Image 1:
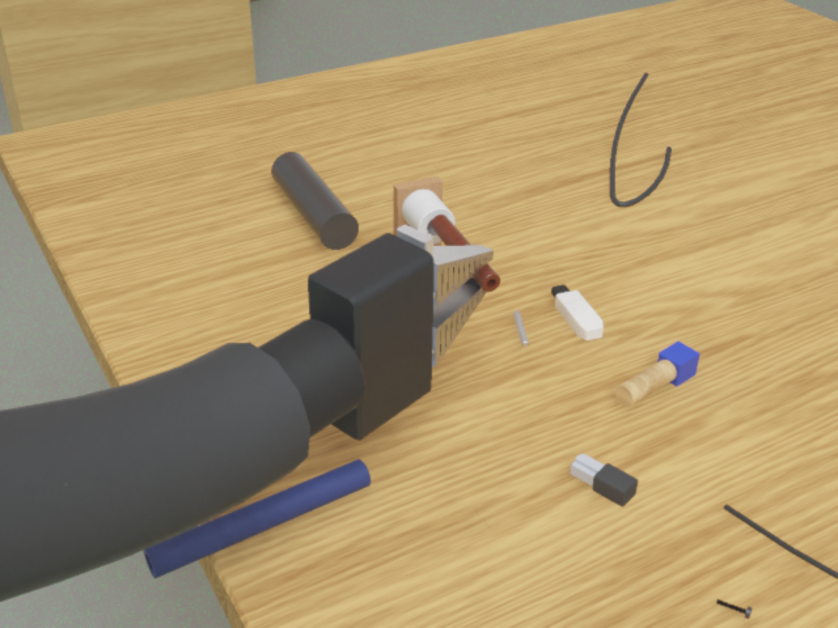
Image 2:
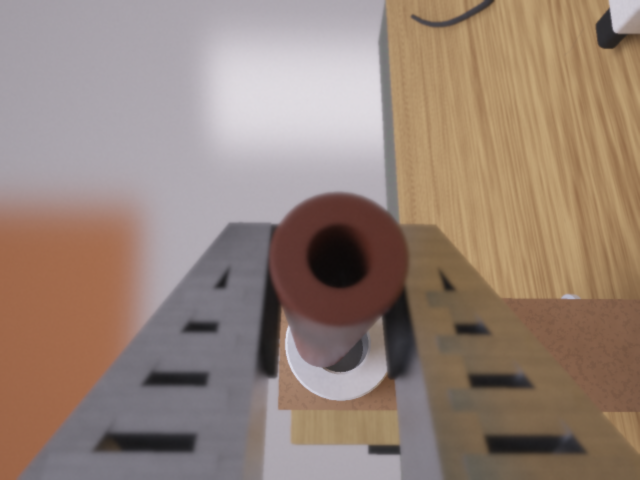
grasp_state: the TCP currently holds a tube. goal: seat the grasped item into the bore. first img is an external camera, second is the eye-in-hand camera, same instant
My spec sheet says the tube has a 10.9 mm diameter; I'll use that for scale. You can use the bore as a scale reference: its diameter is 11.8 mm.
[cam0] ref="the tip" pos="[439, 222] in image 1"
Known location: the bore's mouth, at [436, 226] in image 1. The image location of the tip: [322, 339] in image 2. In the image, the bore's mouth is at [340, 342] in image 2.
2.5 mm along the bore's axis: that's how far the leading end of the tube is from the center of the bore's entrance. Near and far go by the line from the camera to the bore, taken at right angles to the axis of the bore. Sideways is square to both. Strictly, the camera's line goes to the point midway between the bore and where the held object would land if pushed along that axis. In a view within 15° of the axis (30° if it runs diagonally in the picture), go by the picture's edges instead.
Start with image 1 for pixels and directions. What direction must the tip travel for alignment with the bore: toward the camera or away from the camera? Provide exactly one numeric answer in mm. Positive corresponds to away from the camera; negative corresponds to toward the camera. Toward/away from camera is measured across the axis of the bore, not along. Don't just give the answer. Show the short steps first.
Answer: Tip at [439, 222], bore at [436, 226]
Gap along the axis ≈ 2.5 mm
Pushed straight in, it lands at [437, 220]
Its miss has a component of 4.1 px toward the camera
Scale that way ≈ 1.4 px/mm
Offset = 4.1 / 1.4 = 2.9 mm
Answer: 2.9

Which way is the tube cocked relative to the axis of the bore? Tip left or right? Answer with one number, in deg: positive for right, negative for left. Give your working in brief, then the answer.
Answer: Tip at [439, 222]
50 mm back along its center line: [477, 267]
If it were straight, that would be at [477, 267]
The difference has a component of 0.0 px left
At about 1.92 px/mm, that's 0.0 / 1.92 = 0.0 mm
Its back end leans asin(0.0 / 50) = 0° that way
Answer: 0

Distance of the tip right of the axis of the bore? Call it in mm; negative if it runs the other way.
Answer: 2.5
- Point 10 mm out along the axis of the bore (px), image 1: [444, 235]
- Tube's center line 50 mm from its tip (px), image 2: [331, 293]
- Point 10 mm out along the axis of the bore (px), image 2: [343, 337]
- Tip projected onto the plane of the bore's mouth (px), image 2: [321, 341]

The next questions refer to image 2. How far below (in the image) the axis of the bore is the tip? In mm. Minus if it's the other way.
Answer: -0.4
